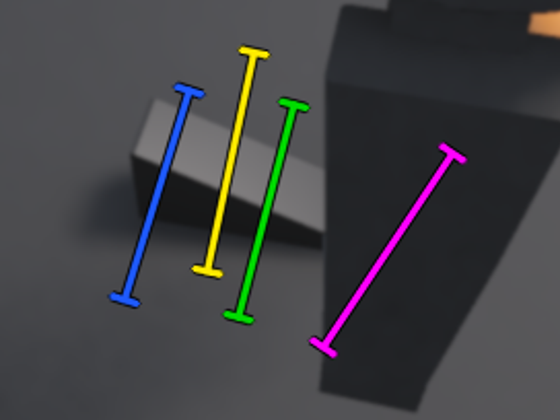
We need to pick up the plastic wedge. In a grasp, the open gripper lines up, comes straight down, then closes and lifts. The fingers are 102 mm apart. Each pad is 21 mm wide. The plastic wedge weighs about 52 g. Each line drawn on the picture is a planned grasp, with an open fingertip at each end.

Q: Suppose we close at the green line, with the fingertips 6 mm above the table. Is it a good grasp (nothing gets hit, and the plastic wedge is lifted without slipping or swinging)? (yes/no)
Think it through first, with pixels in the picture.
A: Open fingertips: [238, 317] and [294, 104]
Way in: clear.
The fingers overlap it by 20 mm from their tips.
Width at the pads: 26 mm
Once gripped, the pads press on it head-on.
Weight: about 52 g
Center of mass: [232, 183], 14 mm horizontally from the middle of where it's gripped
The pads can hold that.
Answer: yes
